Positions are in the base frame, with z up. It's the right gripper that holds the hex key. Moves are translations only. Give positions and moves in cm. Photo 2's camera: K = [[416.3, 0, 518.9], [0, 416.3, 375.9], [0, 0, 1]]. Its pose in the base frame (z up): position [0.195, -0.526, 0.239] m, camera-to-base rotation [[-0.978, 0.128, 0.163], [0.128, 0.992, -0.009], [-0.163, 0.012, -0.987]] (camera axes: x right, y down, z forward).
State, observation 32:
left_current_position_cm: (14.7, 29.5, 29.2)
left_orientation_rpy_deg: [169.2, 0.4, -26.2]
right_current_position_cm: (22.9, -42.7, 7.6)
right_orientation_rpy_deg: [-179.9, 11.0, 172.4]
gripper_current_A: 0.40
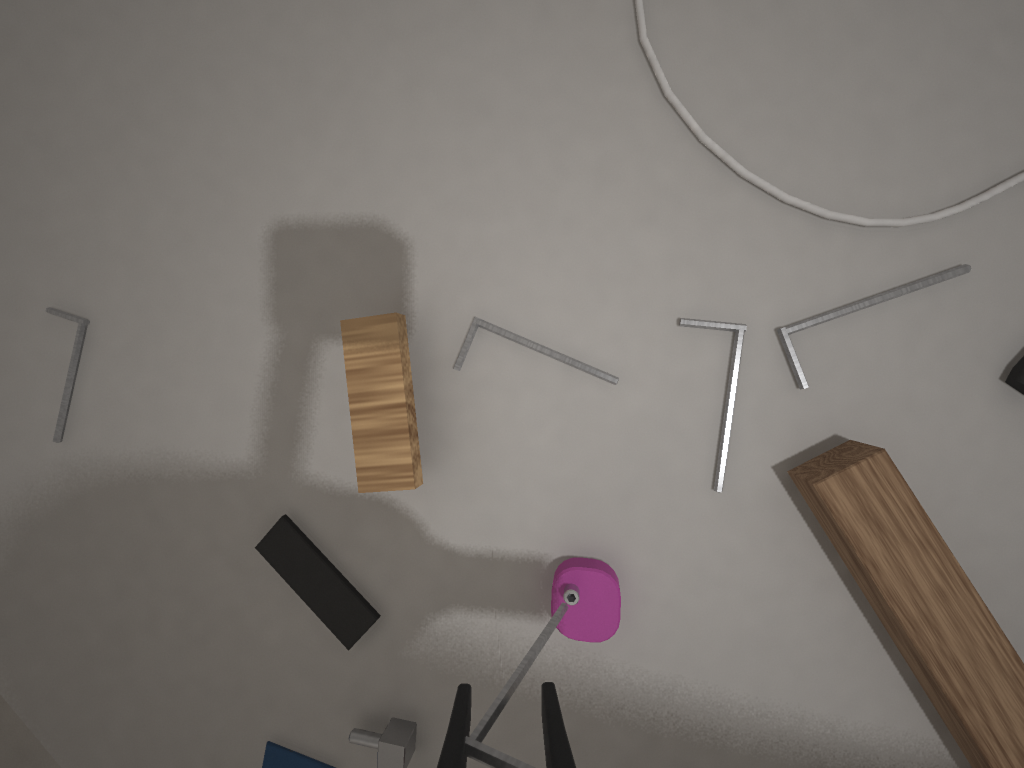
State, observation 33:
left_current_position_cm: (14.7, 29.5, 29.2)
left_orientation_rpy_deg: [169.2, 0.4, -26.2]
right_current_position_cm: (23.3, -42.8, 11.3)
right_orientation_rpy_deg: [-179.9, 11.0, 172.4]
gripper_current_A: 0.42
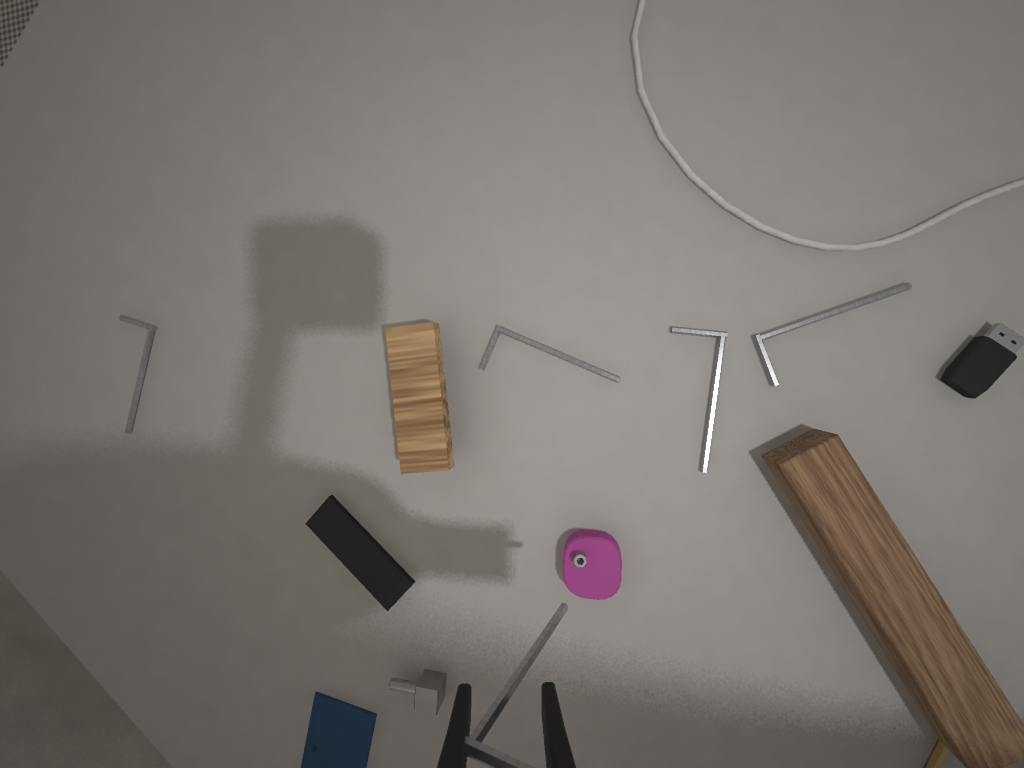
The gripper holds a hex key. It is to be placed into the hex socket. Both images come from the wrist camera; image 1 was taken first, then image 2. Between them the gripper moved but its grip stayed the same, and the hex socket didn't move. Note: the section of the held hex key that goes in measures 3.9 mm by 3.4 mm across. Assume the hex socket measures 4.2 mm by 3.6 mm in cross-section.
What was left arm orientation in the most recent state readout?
[169.2, 0.4, -26.2]
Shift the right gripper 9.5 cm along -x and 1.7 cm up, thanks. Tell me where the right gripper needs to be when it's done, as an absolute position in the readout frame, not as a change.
(13.8, -42.8, 13.0)
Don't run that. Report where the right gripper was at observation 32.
(22.9, -42.7, 7.6)
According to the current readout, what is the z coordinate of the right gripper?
11.3 cm
